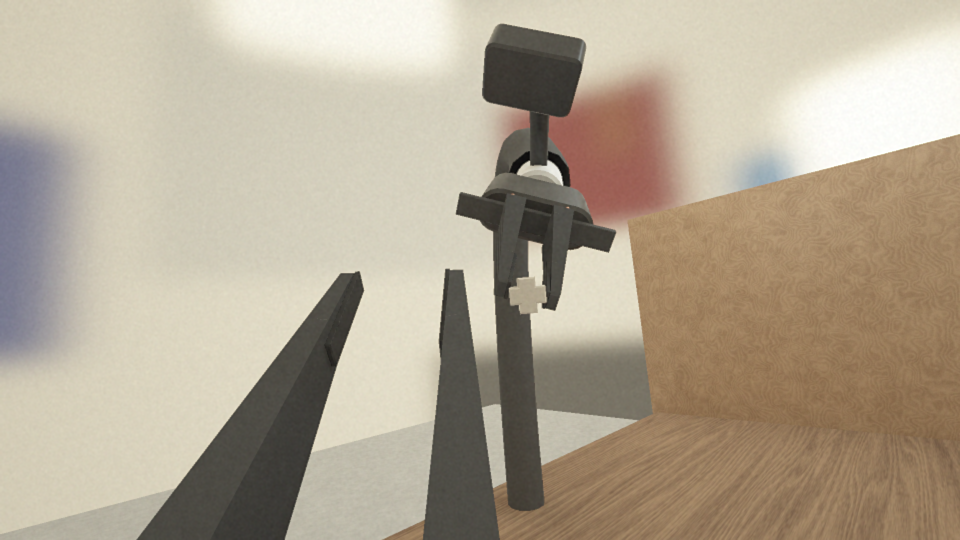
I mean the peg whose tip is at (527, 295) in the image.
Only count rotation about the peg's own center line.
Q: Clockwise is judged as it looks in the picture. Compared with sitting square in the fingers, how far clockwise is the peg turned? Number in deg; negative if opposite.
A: -19

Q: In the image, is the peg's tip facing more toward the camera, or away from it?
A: toward

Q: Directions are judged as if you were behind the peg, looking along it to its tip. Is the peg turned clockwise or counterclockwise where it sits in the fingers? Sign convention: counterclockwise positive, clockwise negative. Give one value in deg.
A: -19

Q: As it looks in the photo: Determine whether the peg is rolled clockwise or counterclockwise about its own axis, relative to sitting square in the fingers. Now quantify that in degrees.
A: counterclockwise, 19°

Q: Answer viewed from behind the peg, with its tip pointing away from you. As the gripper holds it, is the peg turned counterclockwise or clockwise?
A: clockwise
